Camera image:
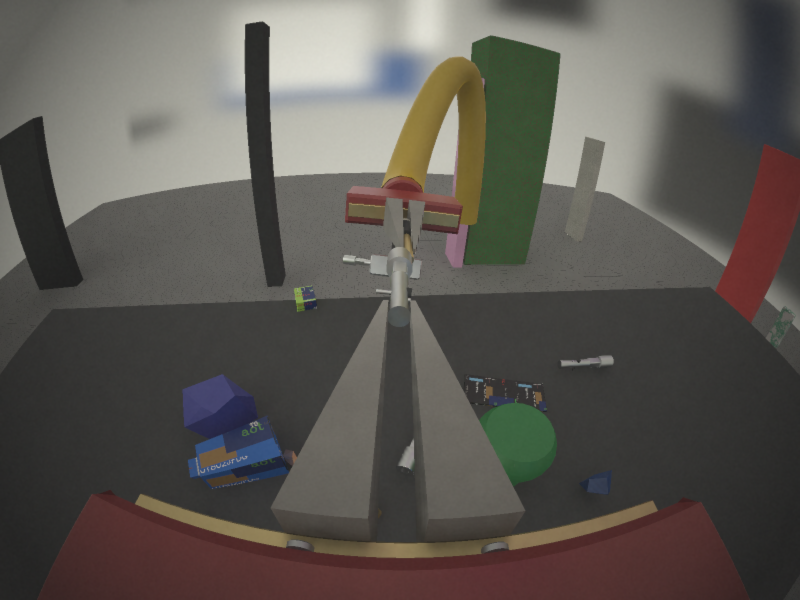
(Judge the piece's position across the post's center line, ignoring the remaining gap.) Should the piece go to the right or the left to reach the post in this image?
The right
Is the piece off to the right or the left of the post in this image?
The left
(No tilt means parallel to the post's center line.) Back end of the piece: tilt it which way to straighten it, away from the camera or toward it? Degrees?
Away from the camera, 2°
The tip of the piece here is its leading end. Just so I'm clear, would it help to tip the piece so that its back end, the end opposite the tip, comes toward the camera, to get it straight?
No
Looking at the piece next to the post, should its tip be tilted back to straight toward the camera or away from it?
Its tip should be tilted back toward the camera.
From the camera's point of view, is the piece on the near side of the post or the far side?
The near side.
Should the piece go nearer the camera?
No
